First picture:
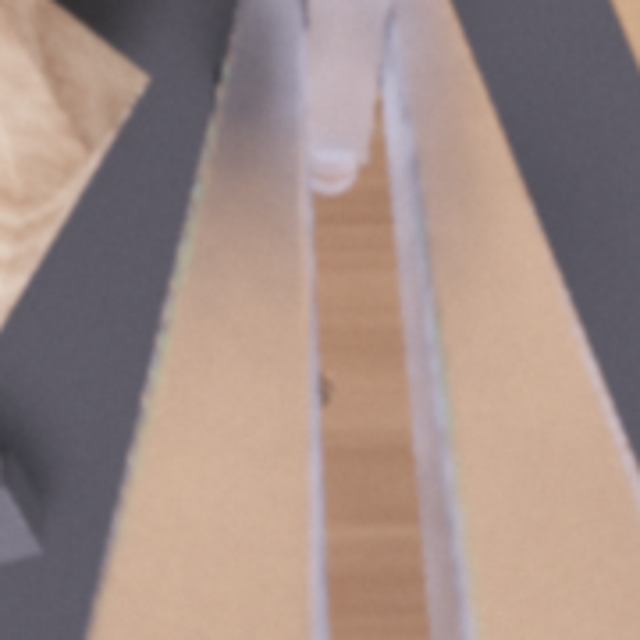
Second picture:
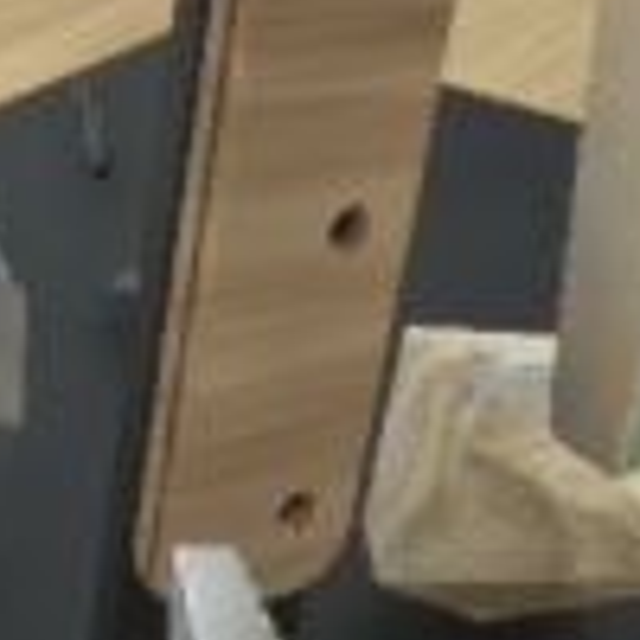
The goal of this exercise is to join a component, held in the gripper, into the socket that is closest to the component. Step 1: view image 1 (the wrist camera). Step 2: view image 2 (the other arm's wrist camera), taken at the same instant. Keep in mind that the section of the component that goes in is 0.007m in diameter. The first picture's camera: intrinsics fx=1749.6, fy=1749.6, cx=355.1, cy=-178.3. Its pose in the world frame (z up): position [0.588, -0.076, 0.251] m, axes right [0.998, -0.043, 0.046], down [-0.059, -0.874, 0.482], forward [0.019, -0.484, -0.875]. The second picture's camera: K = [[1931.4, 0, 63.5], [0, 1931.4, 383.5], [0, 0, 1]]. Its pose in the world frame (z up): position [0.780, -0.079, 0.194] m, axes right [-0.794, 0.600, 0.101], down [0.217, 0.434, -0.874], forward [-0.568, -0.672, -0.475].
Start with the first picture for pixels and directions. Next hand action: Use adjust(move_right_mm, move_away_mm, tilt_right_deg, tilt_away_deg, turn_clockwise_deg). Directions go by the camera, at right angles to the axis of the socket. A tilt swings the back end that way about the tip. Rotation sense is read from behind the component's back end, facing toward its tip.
adjust(-2.6, -8.1, -2, 22, 0)
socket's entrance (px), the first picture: (305, 389)
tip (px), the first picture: (329, 170)
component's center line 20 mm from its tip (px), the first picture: (337, 90)
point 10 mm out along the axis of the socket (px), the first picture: (306, 334)
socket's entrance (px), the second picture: (349, 230)
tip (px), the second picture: (469, 374)
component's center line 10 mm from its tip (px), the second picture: (522, 381)
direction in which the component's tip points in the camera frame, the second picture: [-0.52, -0.09, 0.85]
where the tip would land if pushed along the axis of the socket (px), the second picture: (325, 282)
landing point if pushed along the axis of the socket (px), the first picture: (325, 344)
